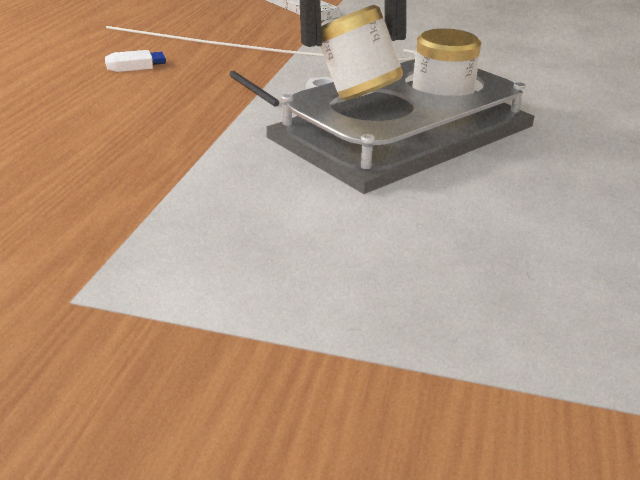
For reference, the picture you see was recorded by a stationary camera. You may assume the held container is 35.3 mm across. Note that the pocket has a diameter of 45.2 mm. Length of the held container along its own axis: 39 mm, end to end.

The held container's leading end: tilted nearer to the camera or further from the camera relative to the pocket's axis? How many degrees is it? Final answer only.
17° nearer
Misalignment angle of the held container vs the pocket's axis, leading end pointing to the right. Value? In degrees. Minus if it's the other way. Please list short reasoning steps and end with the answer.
Leading end at (372, 89)
30 mm back along its center line: (352, 34)
If it were straight, that would be at (376, 32)
The difference has a component of 24.4 px to the left
At about 1.97 px/mm, that's 24.4 / 1.97 = 12.4 mm
Its top leans asin(12.4 / 30) = 24° that way, so its leading end points to the right
=> 24
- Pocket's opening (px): (371, 103)
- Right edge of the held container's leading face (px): (400, 78)
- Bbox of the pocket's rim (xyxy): [329, 87, 414, 120]
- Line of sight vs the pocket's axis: 68°
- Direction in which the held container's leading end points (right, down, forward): [0.37, 0.90, 0.22]
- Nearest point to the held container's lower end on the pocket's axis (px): (372, 89)
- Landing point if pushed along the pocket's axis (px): (371, 103)
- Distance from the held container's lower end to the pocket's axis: 0.0 mm
